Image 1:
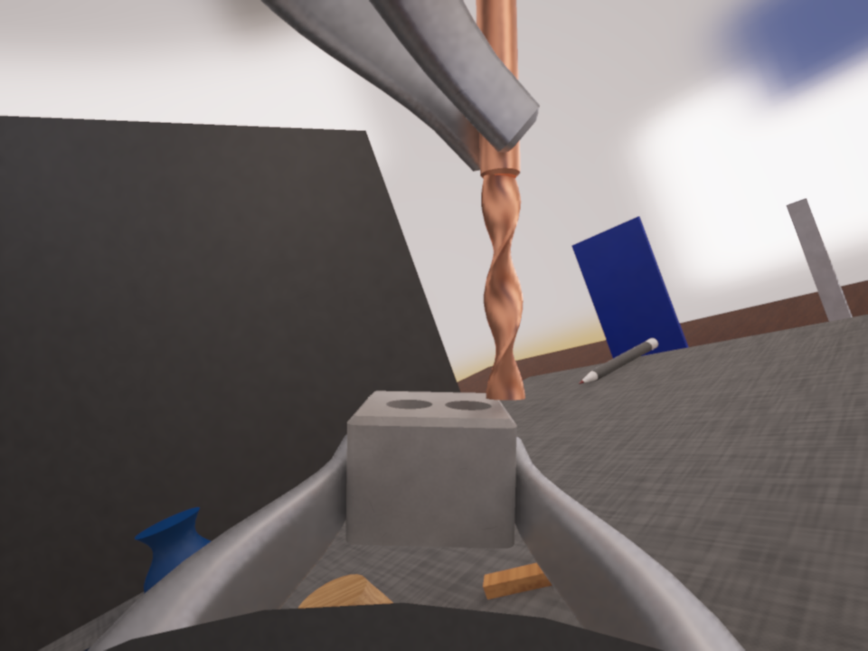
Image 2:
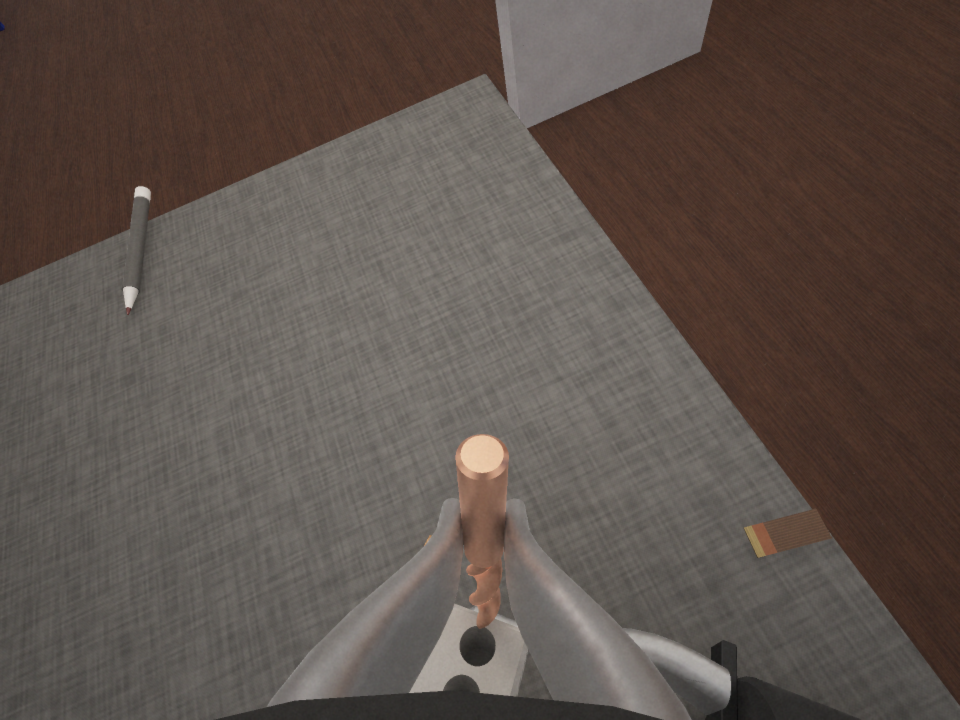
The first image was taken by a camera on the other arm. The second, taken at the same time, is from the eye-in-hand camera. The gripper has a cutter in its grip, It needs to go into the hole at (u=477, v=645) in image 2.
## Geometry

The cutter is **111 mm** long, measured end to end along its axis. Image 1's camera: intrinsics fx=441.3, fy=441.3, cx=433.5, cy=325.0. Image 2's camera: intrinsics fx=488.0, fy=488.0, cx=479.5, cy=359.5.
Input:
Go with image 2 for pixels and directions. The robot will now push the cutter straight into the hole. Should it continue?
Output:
No. Swing the cutter's rear end 2.9° away from the camera, pivoting on its leading end. Move the cutter 3.1 mm left and 10.0 mm toward the camera. Then guide it straight in.
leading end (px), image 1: [505, 398]
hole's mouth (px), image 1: [468, 405]
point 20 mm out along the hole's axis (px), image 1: [469, 333]
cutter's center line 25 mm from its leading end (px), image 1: [503, 309]
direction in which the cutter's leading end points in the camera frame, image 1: [0.03, 1.00, 0.04]
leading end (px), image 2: [485, 613]
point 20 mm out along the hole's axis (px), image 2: [476, 627]
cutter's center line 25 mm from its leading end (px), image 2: [484, 591]
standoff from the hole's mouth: 2.0 mm
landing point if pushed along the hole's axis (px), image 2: [485, 615]
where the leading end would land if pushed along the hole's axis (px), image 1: [505, 405]
